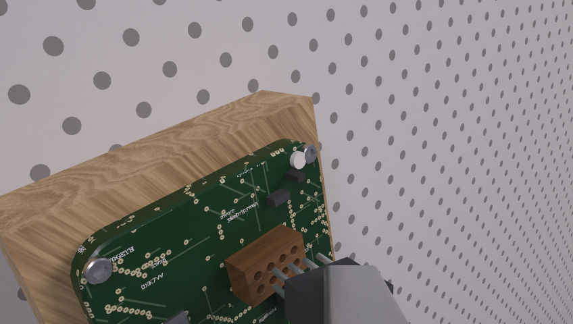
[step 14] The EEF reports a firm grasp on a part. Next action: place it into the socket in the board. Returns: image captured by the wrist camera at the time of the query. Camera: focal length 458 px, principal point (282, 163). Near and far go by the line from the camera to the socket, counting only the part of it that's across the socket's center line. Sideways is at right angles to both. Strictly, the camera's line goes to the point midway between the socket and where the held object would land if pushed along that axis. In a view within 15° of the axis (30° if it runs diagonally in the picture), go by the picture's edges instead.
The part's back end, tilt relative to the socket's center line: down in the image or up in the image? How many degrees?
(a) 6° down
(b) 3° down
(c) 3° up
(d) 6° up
a

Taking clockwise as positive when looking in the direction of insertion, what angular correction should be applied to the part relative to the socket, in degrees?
-11°

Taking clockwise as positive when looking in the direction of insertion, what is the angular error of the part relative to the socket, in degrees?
11°

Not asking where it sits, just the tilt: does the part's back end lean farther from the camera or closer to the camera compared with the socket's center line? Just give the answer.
Closer

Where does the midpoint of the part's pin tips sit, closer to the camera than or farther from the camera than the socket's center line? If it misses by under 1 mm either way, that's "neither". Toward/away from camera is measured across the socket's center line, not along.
Closer

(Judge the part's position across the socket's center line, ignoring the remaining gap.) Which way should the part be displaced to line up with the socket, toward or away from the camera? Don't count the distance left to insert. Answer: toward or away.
away
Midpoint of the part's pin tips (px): (297, 270)
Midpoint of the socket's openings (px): (278, 269)
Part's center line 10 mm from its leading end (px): (318, 286)
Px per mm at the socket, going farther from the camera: 2.1
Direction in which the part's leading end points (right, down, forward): [-0.55, -0.25, 0.80]
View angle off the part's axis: 45°
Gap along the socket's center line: 10 mm
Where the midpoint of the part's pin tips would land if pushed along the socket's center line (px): (275, 259)
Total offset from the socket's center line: 4 mm
